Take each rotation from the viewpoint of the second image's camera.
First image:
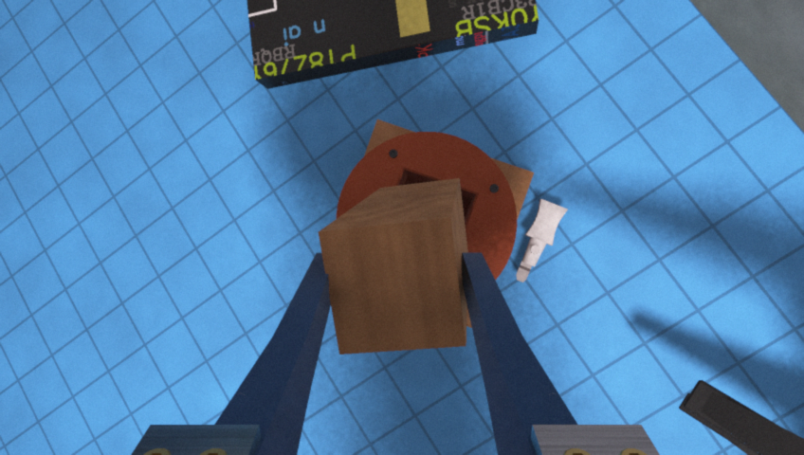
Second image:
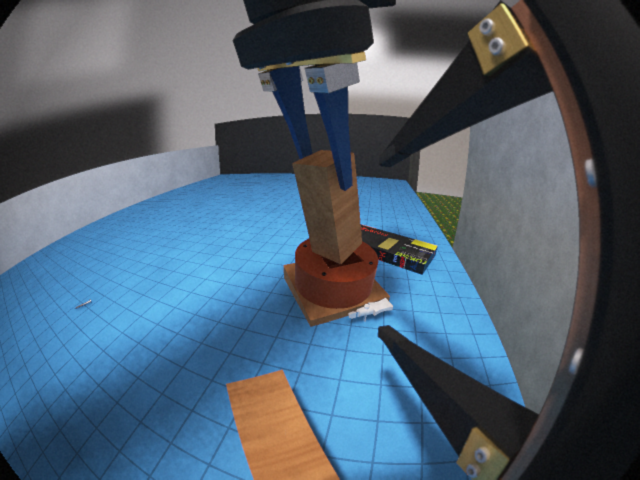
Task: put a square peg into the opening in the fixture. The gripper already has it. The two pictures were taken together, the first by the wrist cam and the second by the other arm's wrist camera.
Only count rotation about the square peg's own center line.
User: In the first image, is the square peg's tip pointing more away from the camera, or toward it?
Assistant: Away

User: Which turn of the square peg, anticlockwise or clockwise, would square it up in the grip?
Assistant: Clockwise
